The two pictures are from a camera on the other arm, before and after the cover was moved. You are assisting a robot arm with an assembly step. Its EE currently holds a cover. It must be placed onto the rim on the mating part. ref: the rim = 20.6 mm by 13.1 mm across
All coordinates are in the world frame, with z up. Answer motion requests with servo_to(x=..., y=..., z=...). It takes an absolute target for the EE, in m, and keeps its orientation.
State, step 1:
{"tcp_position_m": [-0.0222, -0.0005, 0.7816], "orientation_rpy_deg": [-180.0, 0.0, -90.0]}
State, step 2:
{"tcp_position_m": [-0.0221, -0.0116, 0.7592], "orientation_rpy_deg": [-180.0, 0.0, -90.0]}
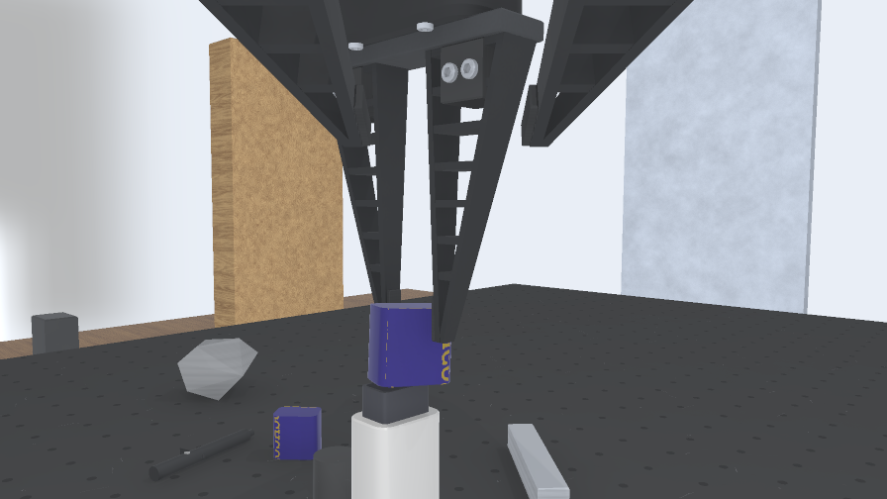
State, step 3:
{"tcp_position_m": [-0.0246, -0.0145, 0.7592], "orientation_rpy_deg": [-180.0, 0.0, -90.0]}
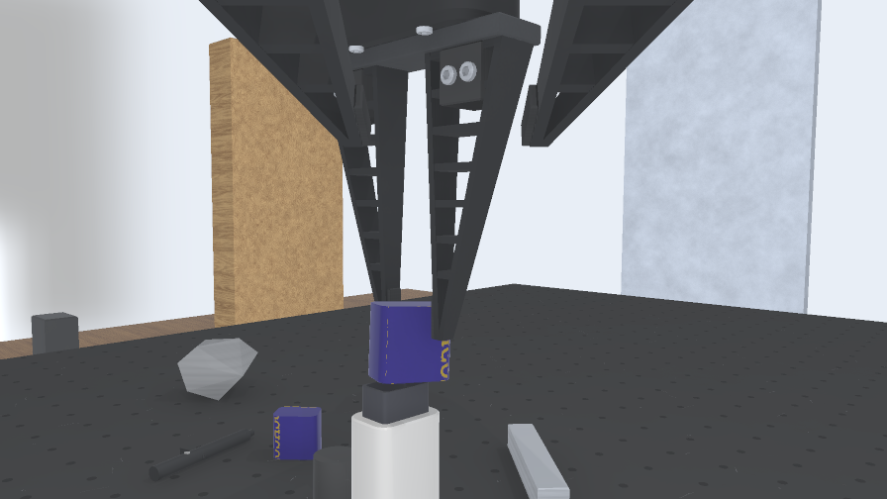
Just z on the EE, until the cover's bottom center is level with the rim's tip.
servo_to(x=-0.0246, y=-0.0145, z=0.7578)
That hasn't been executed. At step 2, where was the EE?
[-0.0221, -0.0116, 0.7592]
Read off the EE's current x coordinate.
-0.0246 m
